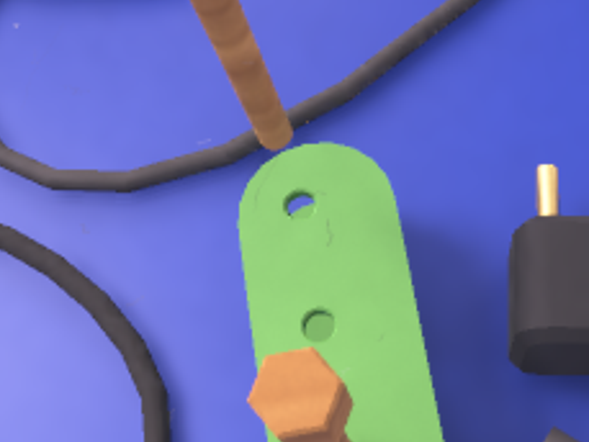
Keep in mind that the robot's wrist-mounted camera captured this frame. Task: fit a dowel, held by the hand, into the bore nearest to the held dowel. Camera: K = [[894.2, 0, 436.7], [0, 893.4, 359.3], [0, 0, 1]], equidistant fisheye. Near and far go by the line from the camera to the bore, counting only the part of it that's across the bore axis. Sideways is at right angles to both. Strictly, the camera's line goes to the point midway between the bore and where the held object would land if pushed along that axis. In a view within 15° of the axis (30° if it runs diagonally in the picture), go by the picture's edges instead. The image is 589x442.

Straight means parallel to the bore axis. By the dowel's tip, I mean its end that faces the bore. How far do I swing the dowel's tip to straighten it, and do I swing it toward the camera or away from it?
2°, toward the camera

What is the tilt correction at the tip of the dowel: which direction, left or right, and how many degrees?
Left, 3°

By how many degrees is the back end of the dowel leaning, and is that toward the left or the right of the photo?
3°, toward the left.

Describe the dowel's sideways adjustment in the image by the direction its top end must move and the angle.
Right, 3°
